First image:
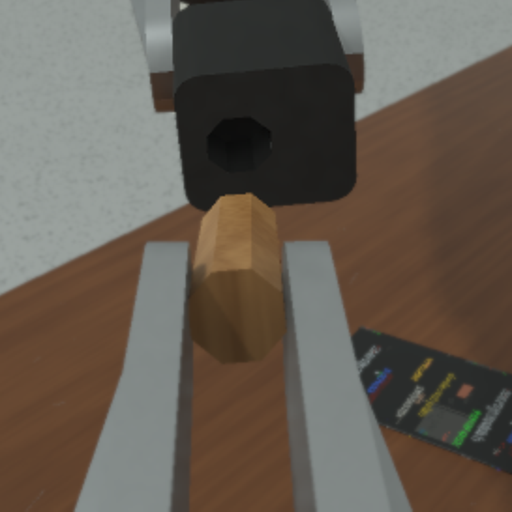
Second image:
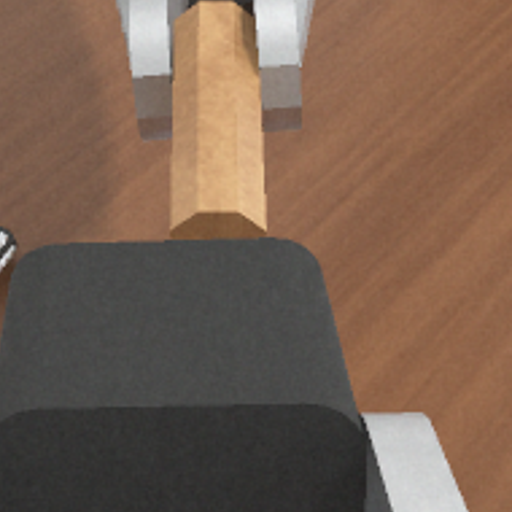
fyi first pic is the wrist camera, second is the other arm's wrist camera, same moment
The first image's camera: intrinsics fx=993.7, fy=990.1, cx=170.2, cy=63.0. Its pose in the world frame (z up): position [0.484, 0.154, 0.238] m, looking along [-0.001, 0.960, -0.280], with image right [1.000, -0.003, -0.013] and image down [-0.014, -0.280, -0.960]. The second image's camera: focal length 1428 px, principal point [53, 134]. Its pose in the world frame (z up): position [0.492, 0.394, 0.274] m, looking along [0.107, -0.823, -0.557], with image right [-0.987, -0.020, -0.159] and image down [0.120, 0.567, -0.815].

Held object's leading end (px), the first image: [240, 230]
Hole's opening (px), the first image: [239, 145]
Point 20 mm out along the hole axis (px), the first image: [248, 223]
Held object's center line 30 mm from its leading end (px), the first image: [237, 306]
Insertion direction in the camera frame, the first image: [-0.01, -0.47, 0.88]
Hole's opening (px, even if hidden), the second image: [216, 368]
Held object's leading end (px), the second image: [217, 243]
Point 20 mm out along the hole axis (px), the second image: [206, 264]
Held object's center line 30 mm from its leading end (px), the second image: [215, 50]
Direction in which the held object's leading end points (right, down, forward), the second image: [-0.07, 0.71, -0.70]
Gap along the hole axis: 23 mm
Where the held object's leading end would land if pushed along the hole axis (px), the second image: [231, 358]
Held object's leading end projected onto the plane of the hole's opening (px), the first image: [230, 140]
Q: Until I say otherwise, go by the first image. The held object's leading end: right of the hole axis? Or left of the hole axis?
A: Left
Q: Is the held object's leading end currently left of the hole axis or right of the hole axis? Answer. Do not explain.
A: Left
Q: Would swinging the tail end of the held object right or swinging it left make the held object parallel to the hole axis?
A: Right
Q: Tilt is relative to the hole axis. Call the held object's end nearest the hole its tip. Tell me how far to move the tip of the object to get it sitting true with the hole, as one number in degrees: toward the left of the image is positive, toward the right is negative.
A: 2.1°
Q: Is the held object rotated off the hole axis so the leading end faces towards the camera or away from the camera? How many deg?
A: Away, 22.6°
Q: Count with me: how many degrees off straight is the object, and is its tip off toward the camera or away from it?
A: 22.6 degrees, away from the camera.
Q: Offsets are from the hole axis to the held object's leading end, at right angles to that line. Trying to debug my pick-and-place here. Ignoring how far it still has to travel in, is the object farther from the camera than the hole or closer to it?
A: Closer
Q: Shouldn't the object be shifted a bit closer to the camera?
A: No
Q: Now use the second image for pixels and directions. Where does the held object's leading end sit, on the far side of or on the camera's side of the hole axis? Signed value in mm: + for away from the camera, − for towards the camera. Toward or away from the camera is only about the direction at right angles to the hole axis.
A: -1
